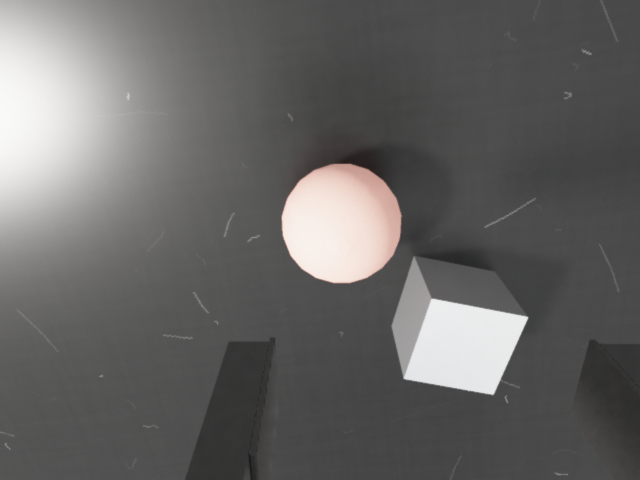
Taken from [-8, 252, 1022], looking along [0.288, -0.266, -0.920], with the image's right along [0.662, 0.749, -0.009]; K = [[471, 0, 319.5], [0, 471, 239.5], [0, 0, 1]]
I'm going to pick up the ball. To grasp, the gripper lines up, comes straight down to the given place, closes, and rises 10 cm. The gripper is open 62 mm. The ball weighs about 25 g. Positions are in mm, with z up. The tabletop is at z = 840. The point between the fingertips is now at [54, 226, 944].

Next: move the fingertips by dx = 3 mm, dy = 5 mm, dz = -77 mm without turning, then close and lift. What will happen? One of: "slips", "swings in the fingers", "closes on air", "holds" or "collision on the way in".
collision on the way in

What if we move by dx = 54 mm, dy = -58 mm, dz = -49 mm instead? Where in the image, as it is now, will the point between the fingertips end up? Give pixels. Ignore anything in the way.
[361, 461]
